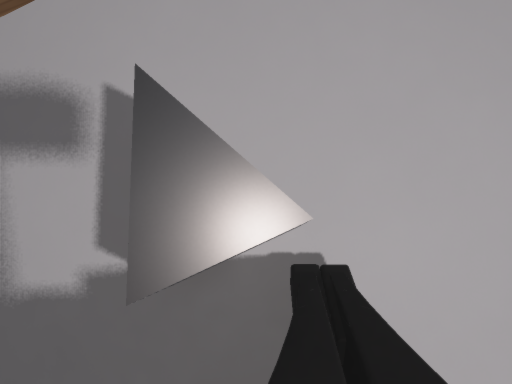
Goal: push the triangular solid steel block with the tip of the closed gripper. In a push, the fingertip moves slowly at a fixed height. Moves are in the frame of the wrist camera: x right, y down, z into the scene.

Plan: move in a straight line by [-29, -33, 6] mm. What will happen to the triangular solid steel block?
It slides, and turns counterclockwise by about 35° (seen from above).
